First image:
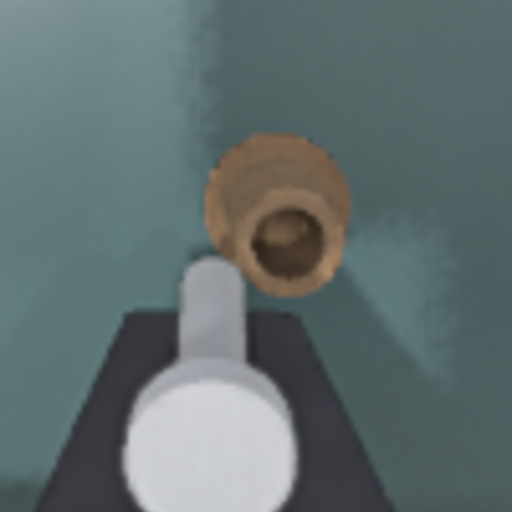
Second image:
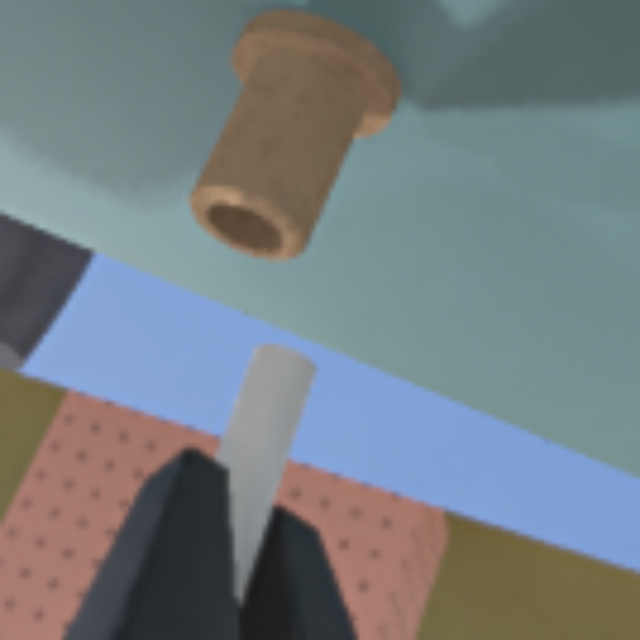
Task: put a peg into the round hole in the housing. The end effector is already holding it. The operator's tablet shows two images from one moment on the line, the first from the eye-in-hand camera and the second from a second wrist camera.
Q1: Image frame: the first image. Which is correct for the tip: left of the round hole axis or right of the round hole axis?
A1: Left

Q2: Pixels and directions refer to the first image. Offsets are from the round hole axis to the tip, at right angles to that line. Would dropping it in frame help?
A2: No

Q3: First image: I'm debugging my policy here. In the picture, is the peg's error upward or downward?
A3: Downward

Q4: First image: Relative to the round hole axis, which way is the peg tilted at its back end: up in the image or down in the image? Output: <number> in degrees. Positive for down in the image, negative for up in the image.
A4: 4

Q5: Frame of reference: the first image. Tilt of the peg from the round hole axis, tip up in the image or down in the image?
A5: Up

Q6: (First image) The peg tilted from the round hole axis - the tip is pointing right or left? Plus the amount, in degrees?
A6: Right, 2°
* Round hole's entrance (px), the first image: (289, 243)
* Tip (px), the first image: (212, 286)
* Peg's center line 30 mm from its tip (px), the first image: (210, 454)
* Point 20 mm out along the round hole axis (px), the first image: (311, 313)
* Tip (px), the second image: (285, 360)
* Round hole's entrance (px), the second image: (245, 228)
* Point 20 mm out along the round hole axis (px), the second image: (129, 479)
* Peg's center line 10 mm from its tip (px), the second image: (240, 491)
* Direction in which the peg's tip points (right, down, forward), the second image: [0.29, -0.80, 0.53]
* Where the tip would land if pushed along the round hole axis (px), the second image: (322, 273)
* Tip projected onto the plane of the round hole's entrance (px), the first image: (209, 262)

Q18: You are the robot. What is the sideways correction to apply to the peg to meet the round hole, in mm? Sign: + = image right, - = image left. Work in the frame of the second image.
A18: -6.5 mm

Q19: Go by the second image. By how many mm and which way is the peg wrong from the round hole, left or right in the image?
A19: 6.5 mm right
